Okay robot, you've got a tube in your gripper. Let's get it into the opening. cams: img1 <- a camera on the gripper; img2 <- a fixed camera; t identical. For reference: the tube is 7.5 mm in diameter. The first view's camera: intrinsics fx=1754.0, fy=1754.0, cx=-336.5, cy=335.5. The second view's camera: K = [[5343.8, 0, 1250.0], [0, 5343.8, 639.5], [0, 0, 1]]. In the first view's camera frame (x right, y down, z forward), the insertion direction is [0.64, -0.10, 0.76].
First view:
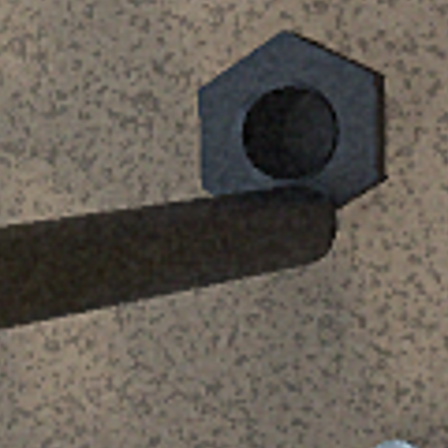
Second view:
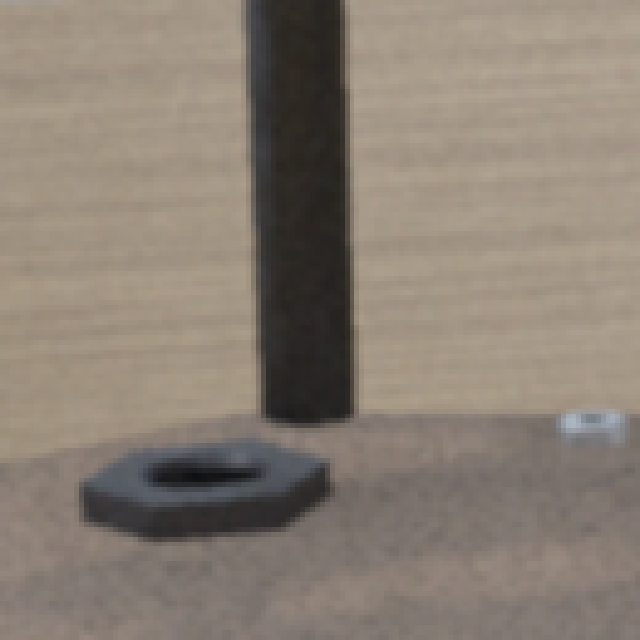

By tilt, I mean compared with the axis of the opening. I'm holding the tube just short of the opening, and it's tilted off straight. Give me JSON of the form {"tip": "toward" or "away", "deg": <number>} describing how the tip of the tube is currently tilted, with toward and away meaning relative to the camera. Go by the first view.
{"tip": "toward", "deg": 6}

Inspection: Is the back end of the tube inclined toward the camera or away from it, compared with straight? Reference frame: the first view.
The back end is inclined 6° away from the camera.

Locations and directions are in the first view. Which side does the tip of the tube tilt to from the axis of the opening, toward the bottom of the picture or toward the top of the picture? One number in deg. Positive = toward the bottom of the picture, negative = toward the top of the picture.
-1

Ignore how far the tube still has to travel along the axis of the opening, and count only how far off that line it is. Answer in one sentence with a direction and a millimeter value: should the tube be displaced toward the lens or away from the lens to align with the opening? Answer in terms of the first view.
It should be displaced 1.9 mm away from the lens.

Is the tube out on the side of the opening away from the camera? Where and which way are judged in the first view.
No

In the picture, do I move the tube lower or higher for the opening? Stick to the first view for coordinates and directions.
Move it higher in the picture.

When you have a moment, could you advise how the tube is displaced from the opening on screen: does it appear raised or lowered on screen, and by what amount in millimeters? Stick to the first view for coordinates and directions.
Lowered, 8.6 mm

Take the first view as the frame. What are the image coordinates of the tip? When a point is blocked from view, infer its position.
(297, 225)

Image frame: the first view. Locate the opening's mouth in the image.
(284, 133)

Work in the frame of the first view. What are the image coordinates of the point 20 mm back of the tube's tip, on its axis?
(186, 245)

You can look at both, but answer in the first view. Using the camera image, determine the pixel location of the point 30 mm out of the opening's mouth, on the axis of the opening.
(145, 138)

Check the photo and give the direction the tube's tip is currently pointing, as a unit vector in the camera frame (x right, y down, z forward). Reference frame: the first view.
[0.71, -0.13, 0.69]

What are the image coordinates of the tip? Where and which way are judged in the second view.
(308, 411)

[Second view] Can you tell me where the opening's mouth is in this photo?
(204, 471)

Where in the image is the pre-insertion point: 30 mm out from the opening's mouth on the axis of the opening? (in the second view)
(172, 85)

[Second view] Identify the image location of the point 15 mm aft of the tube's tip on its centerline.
(302, 225)

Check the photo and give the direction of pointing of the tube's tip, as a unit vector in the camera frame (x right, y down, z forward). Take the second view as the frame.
[-0.04, 0.92, 0.39]

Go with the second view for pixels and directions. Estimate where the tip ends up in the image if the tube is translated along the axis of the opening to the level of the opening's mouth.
(312, 453)

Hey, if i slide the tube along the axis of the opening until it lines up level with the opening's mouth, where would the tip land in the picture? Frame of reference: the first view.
(310, 223)
